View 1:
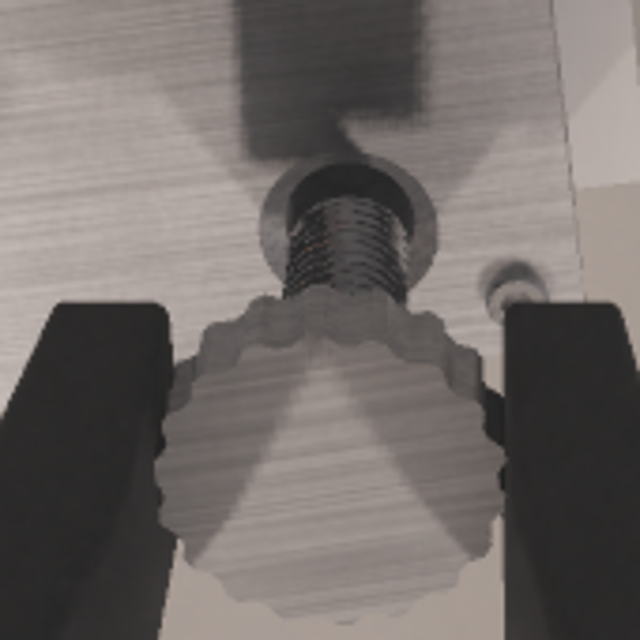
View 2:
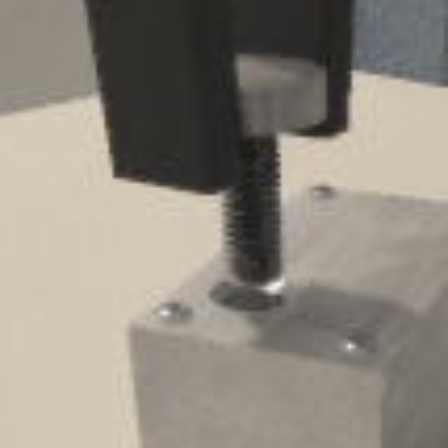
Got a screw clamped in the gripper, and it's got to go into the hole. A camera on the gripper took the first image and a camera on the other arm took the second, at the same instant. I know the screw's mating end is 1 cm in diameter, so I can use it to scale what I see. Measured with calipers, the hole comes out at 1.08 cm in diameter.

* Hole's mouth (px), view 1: [348, 233]
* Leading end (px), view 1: [350, 248]
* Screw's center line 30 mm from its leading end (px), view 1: [332, 461]
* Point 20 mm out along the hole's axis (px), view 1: [337, 362]
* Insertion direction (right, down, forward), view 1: [0.00, -0.58, 0.81]
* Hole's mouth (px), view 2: [253, 292]
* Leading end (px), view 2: [253, 276]
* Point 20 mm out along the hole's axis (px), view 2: [249, 176]
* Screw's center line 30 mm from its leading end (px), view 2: [246, 92]
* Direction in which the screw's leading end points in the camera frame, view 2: [0.01, 0.87, 0.50]
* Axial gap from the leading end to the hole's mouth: 3 mm
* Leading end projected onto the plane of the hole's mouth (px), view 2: [254, 293]
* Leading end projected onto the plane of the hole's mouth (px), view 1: [351, 230]
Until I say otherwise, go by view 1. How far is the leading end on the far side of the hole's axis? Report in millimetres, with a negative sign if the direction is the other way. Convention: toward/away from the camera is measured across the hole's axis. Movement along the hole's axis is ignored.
0
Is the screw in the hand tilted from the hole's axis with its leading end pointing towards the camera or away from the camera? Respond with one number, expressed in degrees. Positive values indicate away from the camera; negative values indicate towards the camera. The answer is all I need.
0
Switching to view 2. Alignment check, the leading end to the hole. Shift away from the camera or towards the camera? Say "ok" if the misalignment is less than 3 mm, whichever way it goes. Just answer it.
ok
